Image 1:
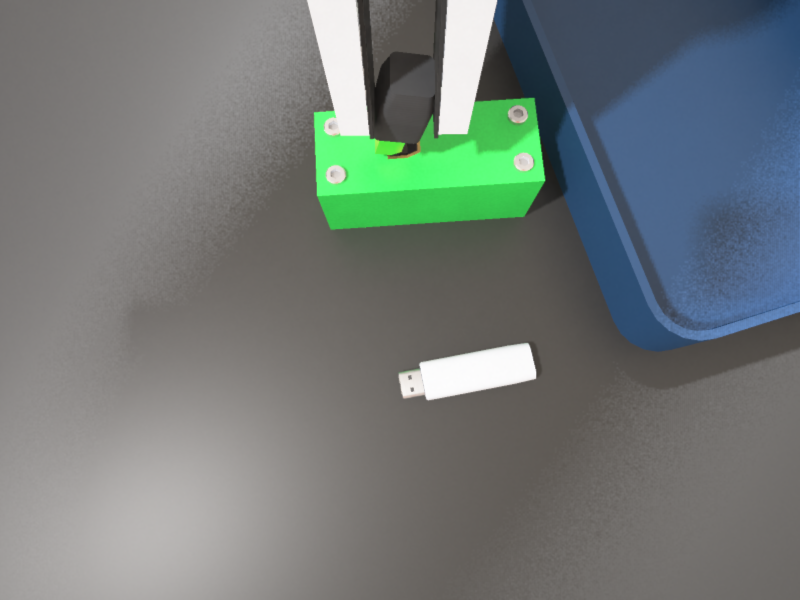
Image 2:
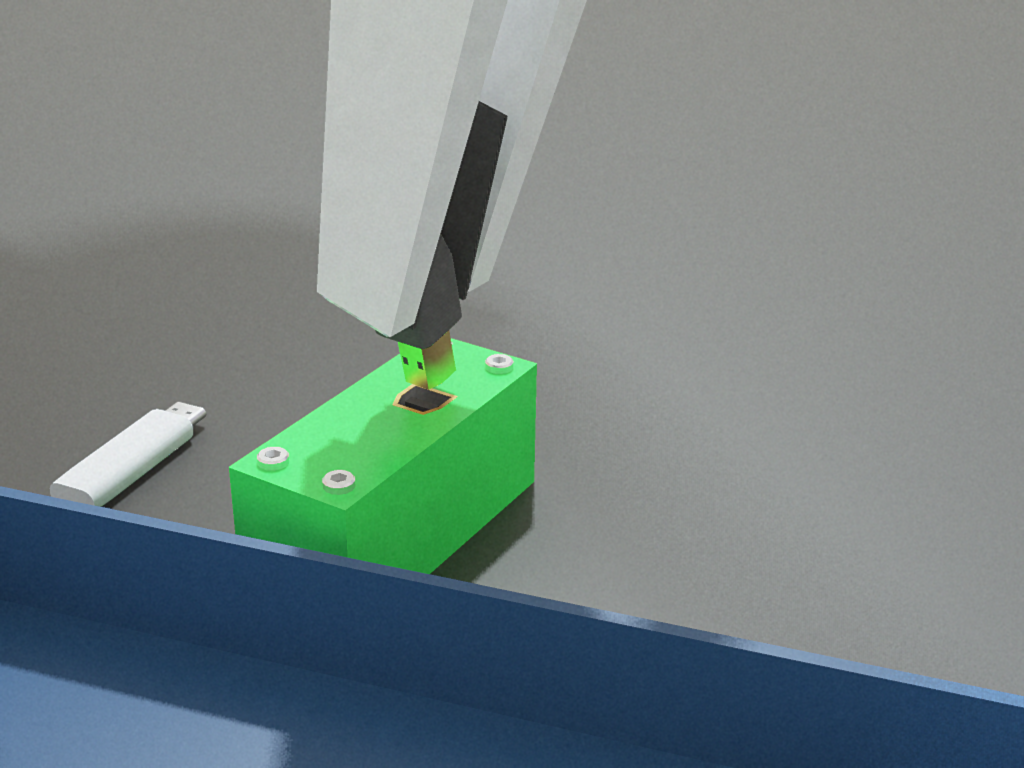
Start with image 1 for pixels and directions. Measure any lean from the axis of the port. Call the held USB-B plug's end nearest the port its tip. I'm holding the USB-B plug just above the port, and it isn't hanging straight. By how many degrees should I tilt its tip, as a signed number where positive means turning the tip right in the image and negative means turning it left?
12°
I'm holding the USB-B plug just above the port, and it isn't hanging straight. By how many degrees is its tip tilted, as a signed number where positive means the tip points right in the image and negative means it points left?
-12°
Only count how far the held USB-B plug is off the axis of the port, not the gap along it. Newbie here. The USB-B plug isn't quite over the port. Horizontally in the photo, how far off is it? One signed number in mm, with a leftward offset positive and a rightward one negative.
+4 mm
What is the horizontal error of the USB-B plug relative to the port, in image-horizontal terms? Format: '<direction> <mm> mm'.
left 4 mm
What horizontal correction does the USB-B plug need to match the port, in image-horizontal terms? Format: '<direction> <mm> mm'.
right 4 mm
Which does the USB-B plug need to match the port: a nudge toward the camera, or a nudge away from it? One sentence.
It needs a nudge away from the camera.
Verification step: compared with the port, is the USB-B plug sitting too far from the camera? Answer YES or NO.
NO
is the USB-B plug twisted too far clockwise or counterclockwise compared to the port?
clockwise
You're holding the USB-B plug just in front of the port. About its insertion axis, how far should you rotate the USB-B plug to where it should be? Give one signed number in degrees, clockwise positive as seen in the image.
-3°
